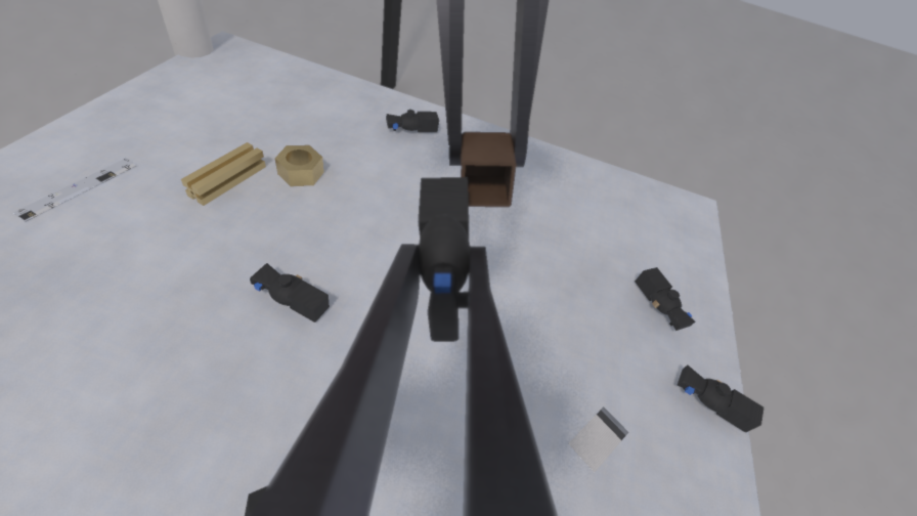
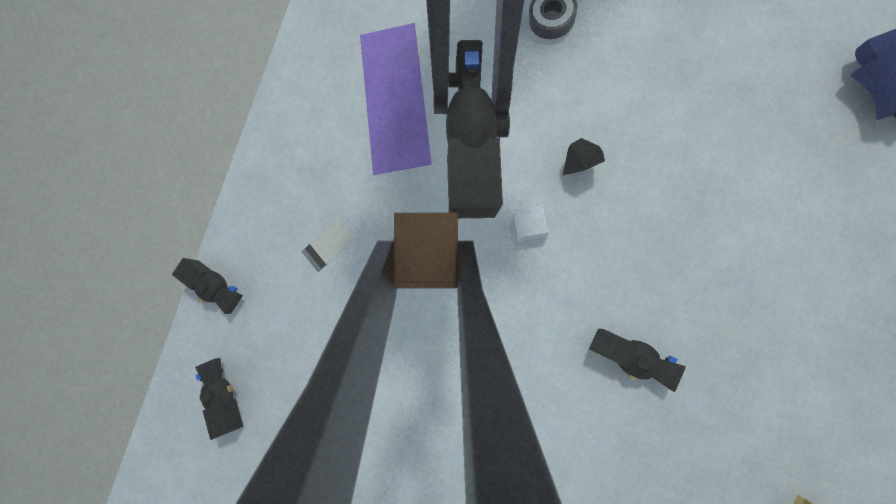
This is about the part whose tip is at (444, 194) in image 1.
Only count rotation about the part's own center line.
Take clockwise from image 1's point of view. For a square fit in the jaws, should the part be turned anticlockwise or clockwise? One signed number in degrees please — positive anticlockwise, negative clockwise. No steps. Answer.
-1.3
